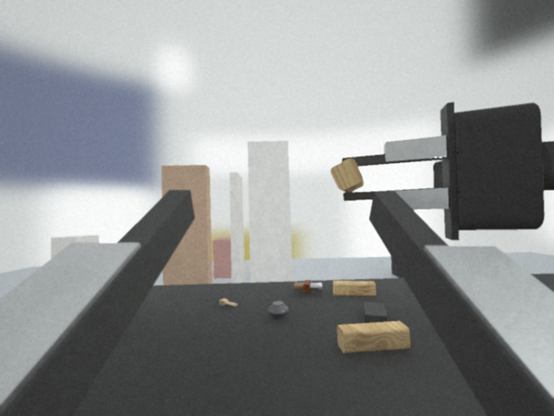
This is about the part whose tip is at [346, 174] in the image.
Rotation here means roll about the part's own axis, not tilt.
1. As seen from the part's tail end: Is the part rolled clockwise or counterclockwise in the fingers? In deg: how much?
Clockwise, 23.1 degrees
